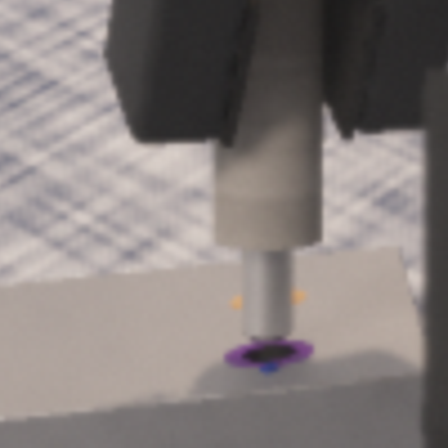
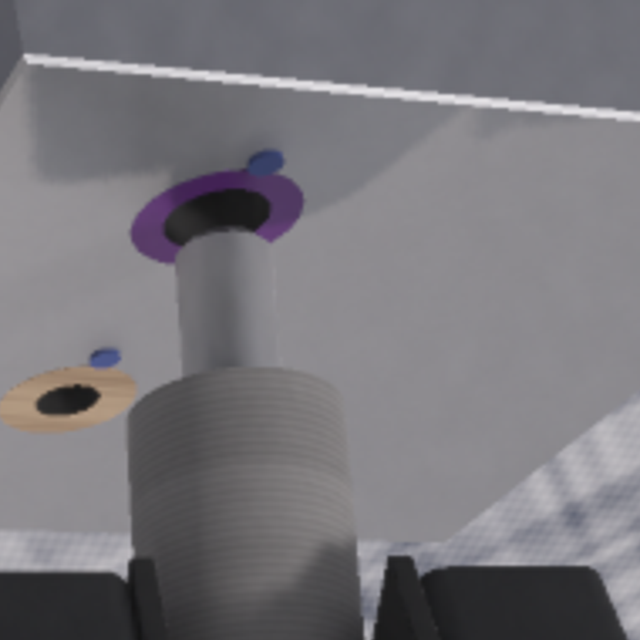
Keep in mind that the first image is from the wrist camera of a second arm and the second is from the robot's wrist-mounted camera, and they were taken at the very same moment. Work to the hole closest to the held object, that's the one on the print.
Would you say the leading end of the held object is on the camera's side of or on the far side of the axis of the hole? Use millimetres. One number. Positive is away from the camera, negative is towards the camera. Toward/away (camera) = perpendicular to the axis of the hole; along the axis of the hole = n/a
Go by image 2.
0.0
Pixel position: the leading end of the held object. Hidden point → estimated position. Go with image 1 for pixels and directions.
(267, 338)
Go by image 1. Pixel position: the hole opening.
(269, 353)
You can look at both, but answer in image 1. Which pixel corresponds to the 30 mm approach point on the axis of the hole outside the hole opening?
(244, 84)
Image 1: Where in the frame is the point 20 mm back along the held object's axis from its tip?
(268, 157)
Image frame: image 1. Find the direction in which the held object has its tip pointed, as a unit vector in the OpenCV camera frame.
[-0.01, 1.00, 0.04]
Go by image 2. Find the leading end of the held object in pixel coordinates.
(222, 243)
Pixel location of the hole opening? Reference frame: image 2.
(216, 218)
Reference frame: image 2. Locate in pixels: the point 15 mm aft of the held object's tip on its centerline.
(238, 482)
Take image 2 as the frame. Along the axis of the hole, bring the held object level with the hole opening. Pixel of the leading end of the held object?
(217, 218)
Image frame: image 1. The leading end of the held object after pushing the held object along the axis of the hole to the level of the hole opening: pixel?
(268, 353)
